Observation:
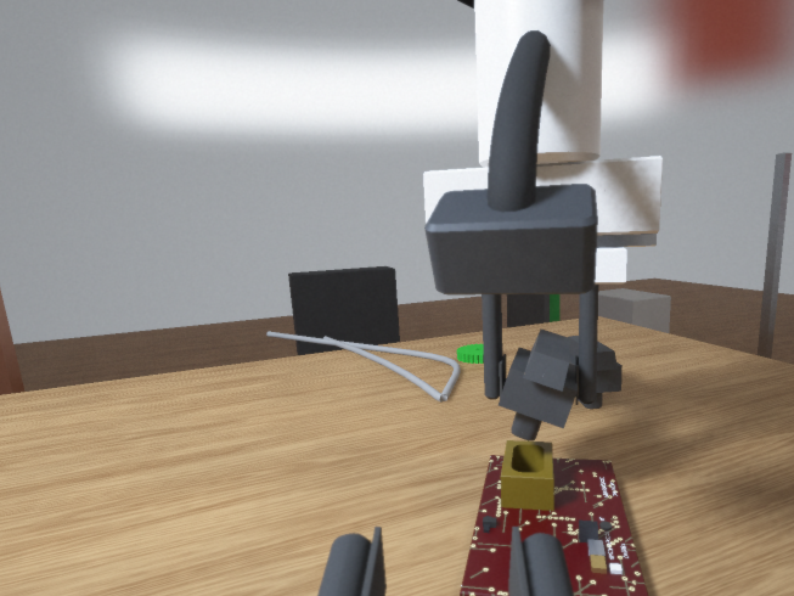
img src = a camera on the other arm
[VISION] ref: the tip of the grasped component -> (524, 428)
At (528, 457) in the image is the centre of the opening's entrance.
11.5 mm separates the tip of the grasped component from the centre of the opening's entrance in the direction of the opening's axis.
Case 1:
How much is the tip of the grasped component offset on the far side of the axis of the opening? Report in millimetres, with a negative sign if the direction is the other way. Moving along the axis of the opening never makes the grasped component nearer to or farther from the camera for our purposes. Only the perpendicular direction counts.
10
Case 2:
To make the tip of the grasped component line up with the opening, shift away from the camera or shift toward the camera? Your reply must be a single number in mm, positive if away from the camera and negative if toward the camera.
-10
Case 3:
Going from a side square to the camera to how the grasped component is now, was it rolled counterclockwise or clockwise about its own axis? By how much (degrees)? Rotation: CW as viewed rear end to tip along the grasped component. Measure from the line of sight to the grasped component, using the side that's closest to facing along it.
2° counterclockwise
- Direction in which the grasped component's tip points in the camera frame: [-0.27, 0.93, 0.25]
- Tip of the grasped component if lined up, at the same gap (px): (527, 436)
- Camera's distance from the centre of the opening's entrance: 25.7 cm
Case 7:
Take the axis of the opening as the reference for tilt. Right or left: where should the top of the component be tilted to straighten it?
left
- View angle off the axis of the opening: 63°
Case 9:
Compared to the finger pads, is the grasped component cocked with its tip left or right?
Left
